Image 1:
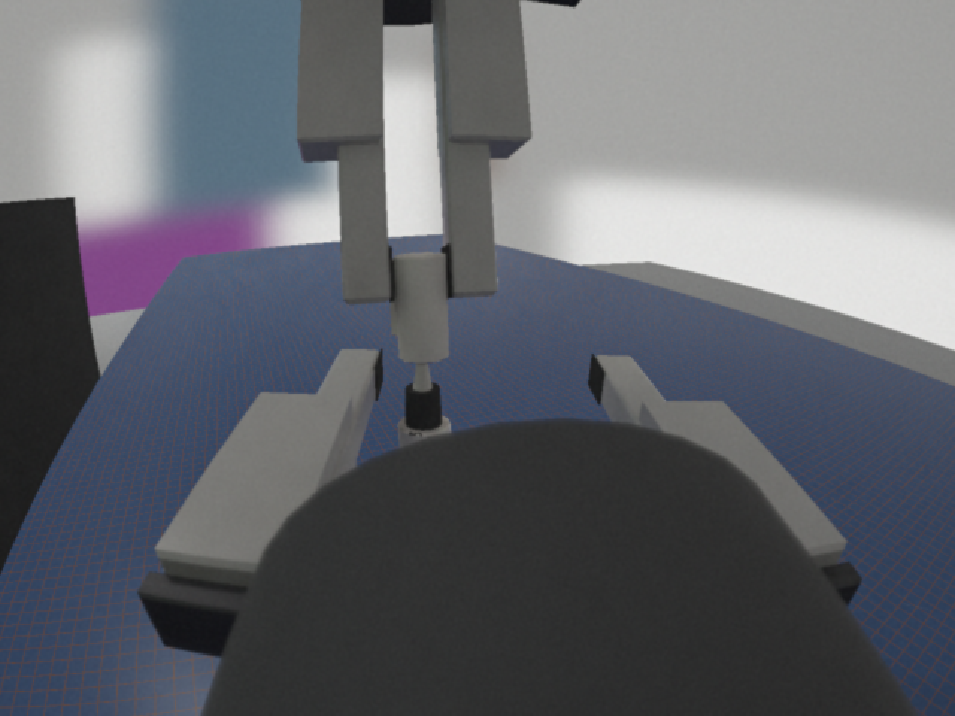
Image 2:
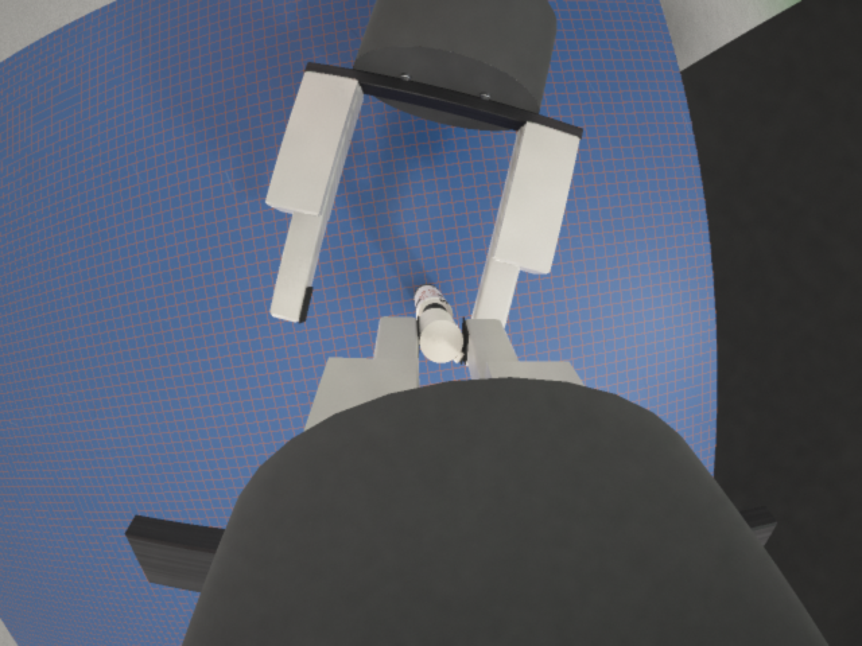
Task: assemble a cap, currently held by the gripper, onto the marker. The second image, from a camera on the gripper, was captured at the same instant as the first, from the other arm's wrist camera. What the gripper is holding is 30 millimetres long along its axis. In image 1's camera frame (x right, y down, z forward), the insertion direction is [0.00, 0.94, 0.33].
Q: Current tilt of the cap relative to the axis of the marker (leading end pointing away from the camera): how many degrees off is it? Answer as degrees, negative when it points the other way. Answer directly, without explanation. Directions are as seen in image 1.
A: -1
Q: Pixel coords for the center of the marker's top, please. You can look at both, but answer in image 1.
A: [421, 363]
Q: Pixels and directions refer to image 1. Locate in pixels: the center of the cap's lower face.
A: [424, 356]
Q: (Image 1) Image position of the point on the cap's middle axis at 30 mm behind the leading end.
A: [419, 255]
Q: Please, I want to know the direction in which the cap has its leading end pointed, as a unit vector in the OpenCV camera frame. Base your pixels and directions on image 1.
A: [0.02, 0.95, 0.31]
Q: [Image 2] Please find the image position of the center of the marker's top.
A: [437, 322]
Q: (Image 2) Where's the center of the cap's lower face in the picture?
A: [435, 326]
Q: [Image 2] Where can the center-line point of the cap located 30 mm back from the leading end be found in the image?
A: [441, 341]
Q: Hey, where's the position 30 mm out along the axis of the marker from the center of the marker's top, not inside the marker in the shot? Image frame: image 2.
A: [442, 334]
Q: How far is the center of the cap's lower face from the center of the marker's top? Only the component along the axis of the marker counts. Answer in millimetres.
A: 1.8 mm
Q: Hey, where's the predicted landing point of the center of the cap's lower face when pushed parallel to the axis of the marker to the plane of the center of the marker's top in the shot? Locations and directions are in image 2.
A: [435, 325]
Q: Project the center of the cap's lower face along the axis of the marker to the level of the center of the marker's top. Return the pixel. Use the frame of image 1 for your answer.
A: [424, 361]
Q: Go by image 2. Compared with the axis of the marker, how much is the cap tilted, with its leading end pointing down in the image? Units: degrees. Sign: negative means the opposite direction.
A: -1
